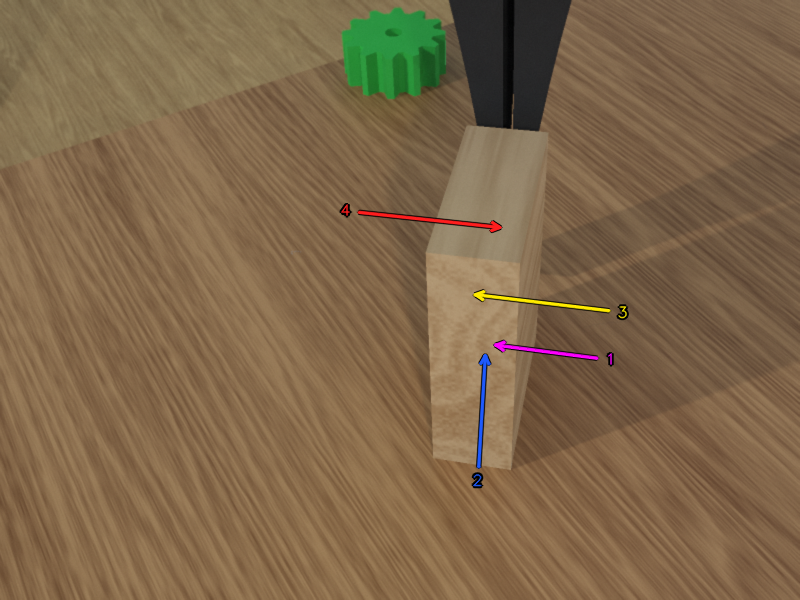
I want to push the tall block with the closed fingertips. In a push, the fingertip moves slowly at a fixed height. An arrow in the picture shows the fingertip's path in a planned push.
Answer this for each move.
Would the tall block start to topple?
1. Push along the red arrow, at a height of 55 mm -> Yes.
